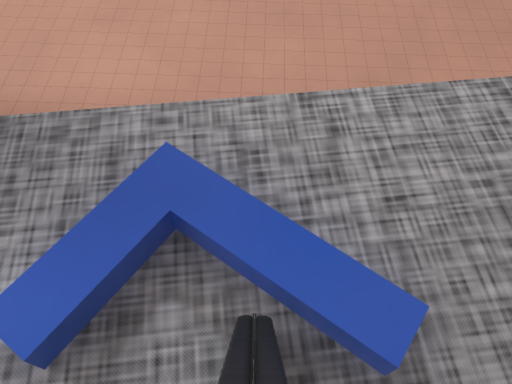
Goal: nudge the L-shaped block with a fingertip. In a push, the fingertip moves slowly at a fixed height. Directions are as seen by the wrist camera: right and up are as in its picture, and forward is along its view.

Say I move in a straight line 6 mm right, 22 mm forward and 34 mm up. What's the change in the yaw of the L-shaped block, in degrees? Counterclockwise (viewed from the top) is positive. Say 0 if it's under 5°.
24

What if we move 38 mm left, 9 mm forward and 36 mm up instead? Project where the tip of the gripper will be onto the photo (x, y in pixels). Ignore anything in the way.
[151, 219]

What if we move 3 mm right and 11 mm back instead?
[263, 335]
